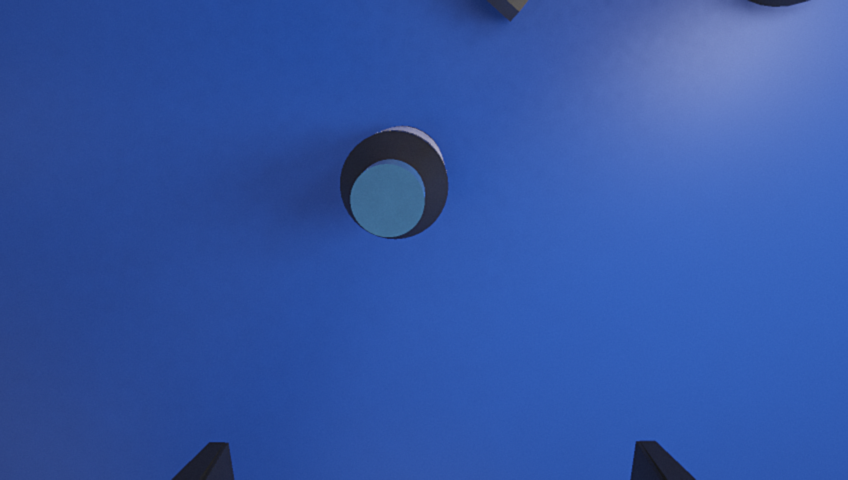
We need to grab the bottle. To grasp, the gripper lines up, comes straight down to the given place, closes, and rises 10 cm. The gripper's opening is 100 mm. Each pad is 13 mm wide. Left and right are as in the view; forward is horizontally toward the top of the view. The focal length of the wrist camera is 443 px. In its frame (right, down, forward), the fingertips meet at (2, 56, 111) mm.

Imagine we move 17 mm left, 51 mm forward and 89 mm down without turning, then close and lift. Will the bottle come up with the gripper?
Yes.

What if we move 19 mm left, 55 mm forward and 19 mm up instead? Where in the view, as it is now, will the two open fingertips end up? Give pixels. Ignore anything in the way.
(44, 290) and (611, 285)
